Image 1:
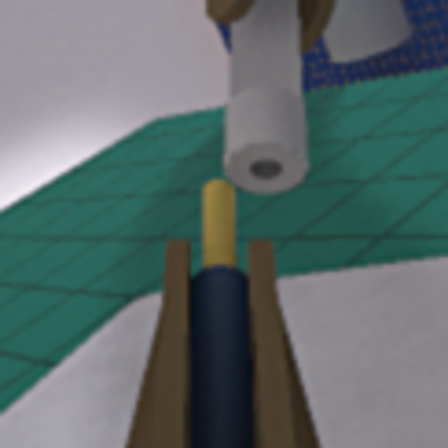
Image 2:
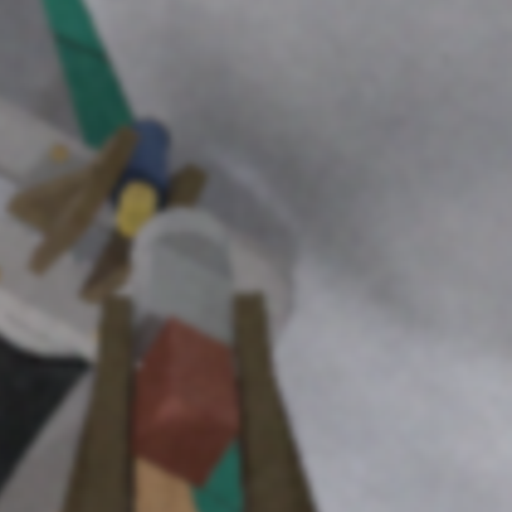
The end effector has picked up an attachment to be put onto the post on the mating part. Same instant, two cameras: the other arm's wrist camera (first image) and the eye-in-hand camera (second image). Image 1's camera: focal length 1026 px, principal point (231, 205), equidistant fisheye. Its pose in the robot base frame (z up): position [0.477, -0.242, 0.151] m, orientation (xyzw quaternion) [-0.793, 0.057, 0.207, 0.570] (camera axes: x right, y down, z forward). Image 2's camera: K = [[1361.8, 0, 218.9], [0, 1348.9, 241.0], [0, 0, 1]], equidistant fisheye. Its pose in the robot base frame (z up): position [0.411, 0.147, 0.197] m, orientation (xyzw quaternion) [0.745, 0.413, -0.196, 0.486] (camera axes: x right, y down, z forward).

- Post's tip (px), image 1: (218, 186)
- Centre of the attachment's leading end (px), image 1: (266, 169)
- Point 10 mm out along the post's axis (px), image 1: (218, 147)
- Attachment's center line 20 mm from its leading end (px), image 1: (265, 92)
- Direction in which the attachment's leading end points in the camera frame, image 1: [-0.01, 0.81, -0.58]
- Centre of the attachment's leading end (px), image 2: (181, 255)
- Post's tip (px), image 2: (135, 220)
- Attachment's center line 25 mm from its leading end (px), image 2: (182, 300)
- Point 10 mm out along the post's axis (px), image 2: (133, 232)
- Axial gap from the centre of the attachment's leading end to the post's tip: 3.4 mm
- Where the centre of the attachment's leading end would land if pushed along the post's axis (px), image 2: (181, 250)
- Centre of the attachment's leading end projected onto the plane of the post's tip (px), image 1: (266, 183)

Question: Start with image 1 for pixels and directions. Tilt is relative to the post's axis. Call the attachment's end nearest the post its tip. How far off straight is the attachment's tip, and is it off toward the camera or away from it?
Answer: 3°, away from the camera

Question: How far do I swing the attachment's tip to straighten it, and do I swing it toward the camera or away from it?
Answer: 3°, toward the camera

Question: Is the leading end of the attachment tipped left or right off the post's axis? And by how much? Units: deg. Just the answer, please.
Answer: 2° left

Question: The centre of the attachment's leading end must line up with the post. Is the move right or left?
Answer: Left

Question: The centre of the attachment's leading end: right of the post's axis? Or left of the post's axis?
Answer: Right

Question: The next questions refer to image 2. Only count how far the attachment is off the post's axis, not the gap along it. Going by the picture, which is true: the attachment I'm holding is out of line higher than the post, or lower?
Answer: lower

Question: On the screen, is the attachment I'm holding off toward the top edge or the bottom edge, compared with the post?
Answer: bottom
